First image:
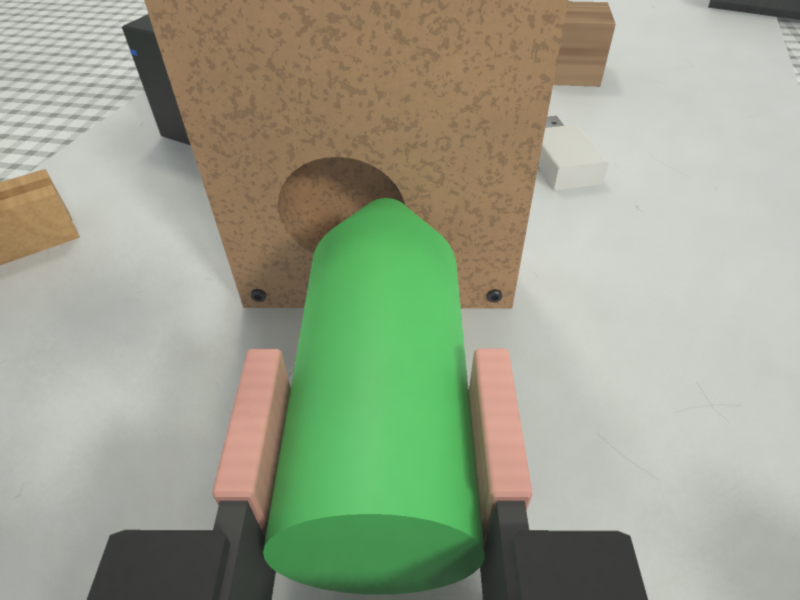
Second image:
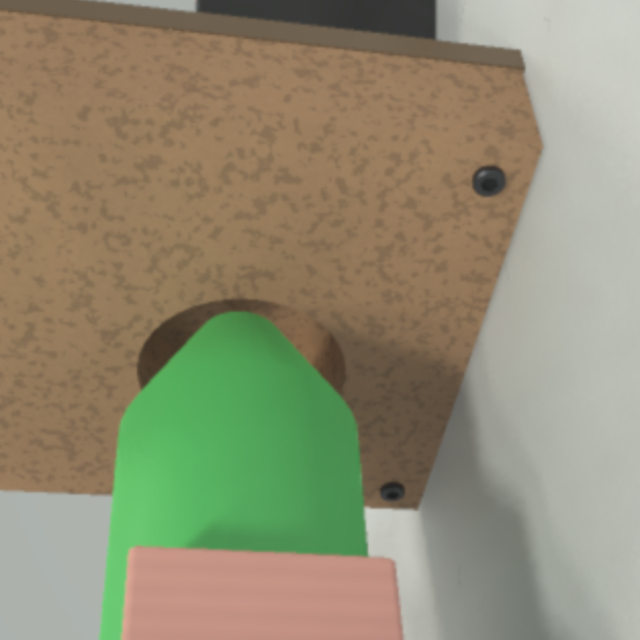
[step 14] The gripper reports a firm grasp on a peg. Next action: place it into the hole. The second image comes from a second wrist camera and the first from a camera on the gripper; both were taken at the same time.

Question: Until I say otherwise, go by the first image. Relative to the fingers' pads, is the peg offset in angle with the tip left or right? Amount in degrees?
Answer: 0°
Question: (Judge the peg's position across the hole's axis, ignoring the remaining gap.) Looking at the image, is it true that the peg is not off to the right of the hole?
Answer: No
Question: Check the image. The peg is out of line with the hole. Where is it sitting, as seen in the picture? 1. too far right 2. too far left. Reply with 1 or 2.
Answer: 1
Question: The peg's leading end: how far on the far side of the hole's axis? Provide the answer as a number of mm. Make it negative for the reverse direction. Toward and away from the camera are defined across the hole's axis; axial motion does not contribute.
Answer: -3
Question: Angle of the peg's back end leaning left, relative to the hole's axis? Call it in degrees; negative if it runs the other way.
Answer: -1
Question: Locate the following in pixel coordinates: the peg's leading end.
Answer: [386, 218]
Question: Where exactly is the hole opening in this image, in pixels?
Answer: [342, 213]
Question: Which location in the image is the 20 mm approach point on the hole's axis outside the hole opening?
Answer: [333, 270]
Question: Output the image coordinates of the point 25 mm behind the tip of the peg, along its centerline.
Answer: [383, 296]
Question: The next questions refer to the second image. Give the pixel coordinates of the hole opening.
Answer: [242, 374]
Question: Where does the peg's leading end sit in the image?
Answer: [239, 342]
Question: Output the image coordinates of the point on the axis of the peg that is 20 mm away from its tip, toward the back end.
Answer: [239, 456]
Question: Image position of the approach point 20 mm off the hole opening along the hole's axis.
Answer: [241, 485]
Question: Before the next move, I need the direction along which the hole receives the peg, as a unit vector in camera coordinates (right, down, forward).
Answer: [-0.06, -0.76, 0.65]
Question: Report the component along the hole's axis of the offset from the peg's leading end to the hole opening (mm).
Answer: 4 mm
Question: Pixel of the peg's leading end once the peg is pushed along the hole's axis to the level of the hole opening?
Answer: [239, 322]
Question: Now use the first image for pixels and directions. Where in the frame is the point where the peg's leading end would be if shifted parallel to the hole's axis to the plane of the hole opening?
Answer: [386, 208]
